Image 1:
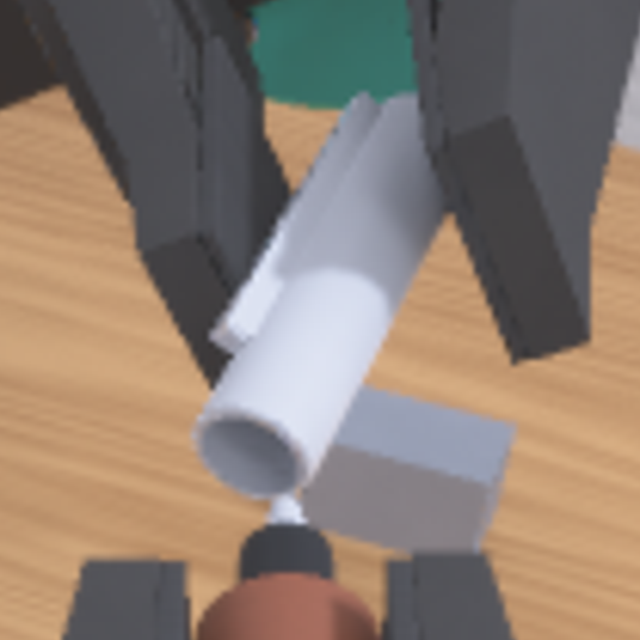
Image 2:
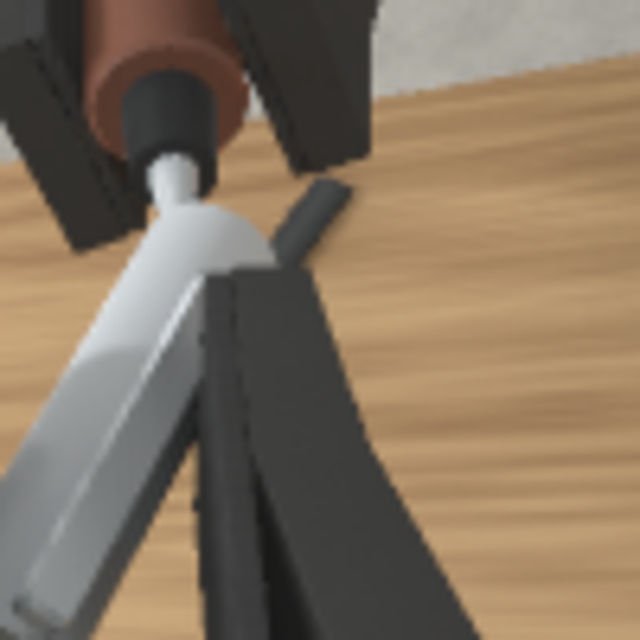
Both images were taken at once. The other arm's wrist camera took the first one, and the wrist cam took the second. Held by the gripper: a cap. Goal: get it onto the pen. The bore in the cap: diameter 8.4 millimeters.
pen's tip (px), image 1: [285, 509]
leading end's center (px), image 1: [250, 457]
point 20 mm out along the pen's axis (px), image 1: [282, 359]
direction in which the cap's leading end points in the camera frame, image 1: [-0.36, 0.77, -0.53]
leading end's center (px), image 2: [213, 256]
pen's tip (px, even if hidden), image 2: [177, 222]
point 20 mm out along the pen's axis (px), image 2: [192, 404]
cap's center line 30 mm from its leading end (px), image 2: [56, 537]
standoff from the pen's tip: 5.9 mm
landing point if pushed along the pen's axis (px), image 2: [208, 206]
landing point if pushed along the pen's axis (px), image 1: [250, 504]

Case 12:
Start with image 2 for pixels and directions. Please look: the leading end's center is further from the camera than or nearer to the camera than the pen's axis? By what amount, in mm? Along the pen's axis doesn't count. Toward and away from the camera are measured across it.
nearer, 1.3 mm

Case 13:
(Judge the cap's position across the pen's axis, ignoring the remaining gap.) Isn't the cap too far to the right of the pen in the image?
Yes

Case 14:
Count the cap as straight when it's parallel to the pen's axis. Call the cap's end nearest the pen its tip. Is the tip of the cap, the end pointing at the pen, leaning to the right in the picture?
Yes
